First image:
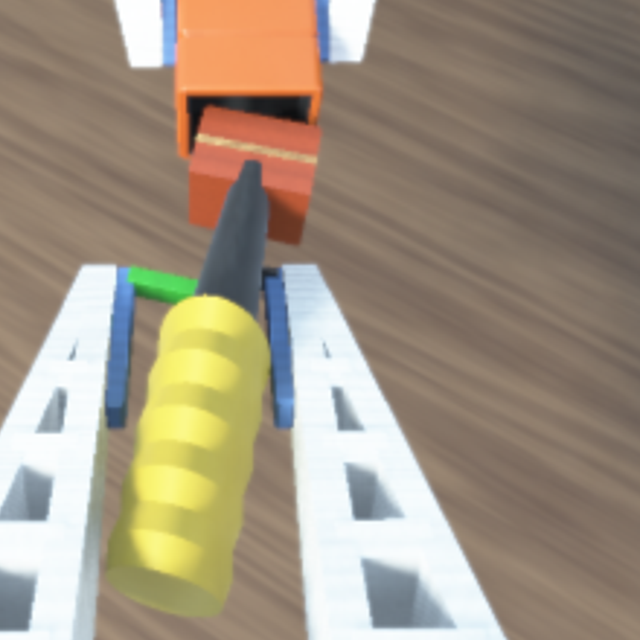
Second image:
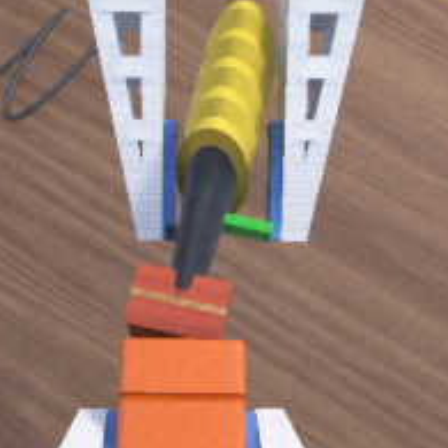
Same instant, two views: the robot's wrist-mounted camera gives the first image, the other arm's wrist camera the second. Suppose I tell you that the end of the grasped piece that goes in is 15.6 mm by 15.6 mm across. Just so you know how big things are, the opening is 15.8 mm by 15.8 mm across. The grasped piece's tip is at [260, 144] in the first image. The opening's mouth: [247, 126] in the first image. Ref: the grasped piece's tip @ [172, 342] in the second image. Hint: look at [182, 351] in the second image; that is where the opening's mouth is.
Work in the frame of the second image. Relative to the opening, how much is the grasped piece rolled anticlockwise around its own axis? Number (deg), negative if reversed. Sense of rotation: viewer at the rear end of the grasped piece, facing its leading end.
0
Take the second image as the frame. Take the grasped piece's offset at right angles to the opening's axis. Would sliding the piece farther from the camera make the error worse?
Yes
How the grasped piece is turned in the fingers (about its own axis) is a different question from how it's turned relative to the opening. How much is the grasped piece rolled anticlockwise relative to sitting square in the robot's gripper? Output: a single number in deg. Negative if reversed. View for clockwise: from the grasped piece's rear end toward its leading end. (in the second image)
0
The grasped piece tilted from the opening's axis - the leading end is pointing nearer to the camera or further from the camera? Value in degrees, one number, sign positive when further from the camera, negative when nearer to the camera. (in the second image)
1
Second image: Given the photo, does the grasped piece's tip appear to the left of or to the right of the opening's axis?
left
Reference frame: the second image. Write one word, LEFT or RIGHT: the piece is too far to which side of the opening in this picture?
LEFT
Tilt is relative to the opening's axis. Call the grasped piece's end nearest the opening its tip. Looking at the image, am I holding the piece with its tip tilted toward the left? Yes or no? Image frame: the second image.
Yes
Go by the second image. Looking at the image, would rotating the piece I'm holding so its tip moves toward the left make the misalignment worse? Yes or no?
Yes
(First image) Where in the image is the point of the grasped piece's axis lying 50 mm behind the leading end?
[177, 533]
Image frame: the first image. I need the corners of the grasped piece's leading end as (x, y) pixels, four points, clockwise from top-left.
[208, 106], [319, 126], [308, 179], [208, 160]
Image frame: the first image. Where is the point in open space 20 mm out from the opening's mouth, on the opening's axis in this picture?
[252, 263]
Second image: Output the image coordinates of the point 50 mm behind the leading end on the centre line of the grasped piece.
[234, 88]
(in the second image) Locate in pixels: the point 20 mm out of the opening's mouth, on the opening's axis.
[184, 237]
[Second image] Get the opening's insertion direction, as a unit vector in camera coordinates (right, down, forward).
[-0.01, 0.95, -0.32]
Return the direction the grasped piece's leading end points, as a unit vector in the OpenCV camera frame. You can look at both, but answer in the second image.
[-0.23, 0.92, -0.31]
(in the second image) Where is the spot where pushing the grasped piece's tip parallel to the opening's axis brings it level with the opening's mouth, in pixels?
[171, 353]
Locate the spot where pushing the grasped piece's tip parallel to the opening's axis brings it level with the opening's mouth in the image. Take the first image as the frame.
[260, 132]
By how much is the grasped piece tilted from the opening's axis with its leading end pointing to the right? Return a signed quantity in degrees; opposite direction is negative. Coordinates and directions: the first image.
13
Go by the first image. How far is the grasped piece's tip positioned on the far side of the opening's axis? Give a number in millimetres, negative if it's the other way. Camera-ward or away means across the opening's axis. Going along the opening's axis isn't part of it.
2
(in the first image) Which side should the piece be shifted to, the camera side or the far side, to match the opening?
The camera side, 2 mm.
